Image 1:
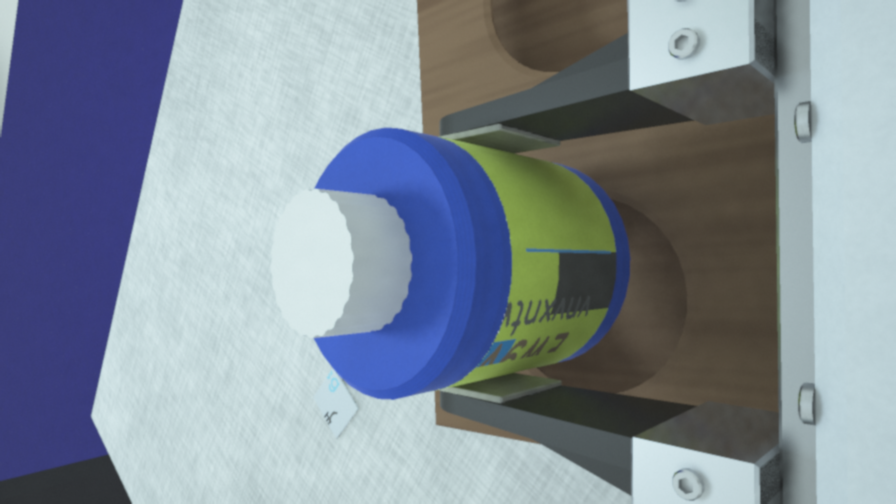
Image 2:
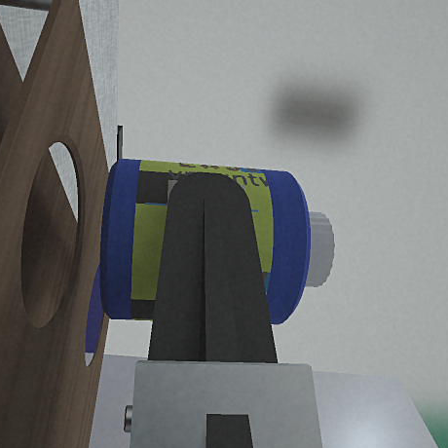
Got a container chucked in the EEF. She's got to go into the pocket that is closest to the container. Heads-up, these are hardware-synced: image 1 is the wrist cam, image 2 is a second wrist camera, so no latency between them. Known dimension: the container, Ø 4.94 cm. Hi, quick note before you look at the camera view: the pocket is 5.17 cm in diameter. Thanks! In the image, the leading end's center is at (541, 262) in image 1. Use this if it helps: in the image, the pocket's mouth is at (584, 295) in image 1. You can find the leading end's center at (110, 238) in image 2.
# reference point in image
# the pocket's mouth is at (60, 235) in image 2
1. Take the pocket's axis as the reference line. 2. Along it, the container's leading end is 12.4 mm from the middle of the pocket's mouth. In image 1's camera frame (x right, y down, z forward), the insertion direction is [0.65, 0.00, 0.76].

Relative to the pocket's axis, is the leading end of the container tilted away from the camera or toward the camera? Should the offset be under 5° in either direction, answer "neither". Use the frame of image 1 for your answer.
neither
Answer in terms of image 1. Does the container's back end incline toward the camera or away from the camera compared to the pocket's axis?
Away
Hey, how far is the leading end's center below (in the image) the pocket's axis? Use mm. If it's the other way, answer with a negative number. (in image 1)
-9.2
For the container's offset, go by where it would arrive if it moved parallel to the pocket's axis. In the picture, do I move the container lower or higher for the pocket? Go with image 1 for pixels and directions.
Move it lower in the picture.
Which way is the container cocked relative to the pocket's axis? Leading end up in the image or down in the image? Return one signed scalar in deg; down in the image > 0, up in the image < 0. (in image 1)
1
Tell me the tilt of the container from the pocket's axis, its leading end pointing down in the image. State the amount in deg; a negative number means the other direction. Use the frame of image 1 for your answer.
1
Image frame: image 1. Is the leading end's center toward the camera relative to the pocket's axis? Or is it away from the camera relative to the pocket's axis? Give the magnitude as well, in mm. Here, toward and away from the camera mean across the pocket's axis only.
Away, 4.4 mm
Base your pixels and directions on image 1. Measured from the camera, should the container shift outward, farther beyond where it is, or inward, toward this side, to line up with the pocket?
Inward
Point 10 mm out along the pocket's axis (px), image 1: (565, 298)
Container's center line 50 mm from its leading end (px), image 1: (388, 263)
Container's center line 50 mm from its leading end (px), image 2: (266, 246)
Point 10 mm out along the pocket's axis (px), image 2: (96, 239)
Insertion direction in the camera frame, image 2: [-0.99, -0.10, -0.07]
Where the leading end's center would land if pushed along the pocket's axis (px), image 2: (70, 234)
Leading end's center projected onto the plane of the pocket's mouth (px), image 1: (565, 261)
